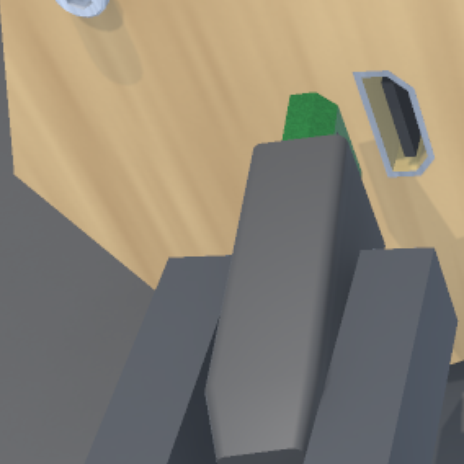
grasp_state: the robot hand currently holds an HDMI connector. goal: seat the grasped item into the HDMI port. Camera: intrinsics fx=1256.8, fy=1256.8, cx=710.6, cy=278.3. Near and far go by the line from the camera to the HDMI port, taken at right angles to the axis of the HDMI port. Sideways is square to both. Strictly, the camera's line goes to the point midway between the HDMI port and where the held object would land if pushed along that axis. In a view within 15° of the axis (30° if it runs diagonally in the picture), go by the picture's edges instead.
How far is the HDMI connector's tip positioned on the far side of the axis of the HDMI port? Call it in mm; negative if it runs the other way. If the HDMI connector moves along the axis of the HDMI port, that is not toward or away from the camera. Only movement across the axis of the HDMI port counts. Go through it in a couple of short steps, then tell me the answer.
Tip at x=330, y=140, HDMI port at x=397, y=125
Gap along the axis ≈ 6.1 mm
Pushed straight in, it lands at x=341, y=105
Its miss has a component of 3.2 px closer to the camera
Scale that way ≈ 6.47 px/mm
Offset = 3.2 / 6.47 = 0.5 mm
So: -0.5
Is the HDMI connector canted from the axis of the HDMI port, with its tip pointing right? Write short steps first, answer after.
Tip at x=330, y=140
30 mm back along its center line: x=301, y=349
If it were straight, that would be at x=265, y=352
The difference has a component of 34.5 px right
At about 11.15 px/mm, that's 34.5 / 11.15 = 3.1 mm
Its rear end leans asin(3.1 / 30) = 6° that way, so its tip points left
So: no
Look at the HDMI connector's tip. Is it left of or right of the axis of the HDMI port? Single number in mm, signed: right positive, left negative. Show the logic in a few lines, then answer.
Tip at x=330, y=140, HDMI port at x=397, y=125
Gap along the axis ≈ 6.1 mm
Pushed straight in, it lands at x=341, y=105
Its miss has a component of 60.0 px left
Scale that way ≈ 9.12 px/mm
Offset = 60.0 / 9.12 = 6.6 mm
So: -6.6
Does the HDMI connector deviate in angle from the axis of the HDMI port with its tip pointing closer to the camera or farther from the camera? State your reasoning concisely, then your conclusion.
If it were straight, the HDMI connector would be seen about 44° from end-on
It's seen about 41° from end-on
Its rear end leans 44 - 41 = 3° closer to the camera, so its tip points farther from the camera
So: farther
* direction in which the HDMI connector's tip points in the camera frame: [-0.12, -0.73, 0.68]
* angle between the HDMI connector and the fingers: 7°
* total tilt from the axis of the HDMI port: 7°
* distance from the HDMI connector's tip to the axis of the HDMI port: 6.6 mm
